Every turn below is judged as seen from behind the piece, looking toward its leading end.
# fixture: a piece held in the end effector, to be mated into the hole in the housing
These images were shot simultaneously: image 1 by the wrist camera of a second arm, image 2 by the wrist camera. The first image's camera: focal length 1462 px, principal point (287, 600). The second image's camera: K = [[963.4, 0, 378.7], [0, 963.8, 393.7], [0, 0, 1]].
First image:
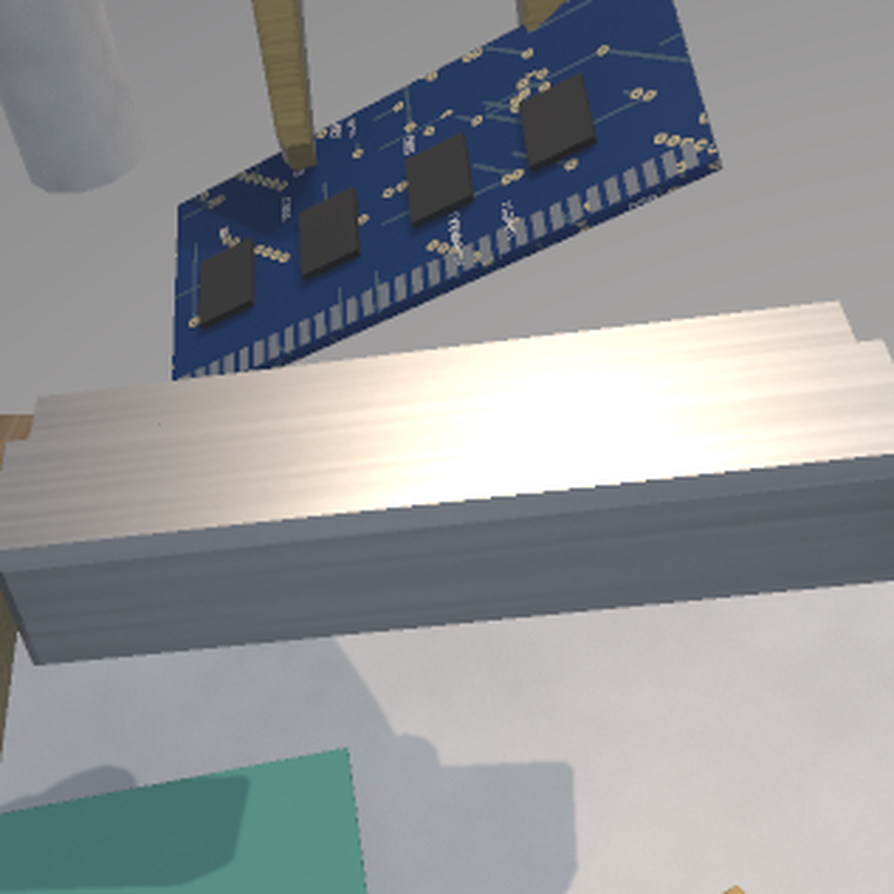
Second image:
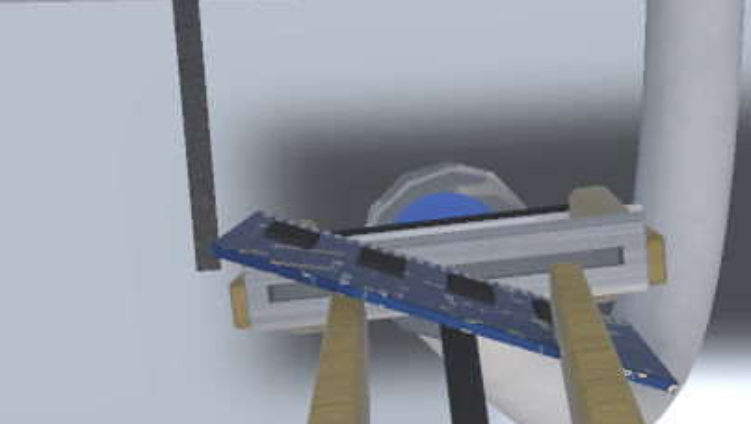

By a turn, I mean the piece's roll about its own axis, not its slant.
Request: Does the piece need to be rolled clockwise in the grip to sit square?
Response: No
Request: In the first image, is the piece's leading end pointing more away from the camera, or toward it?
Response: Toward
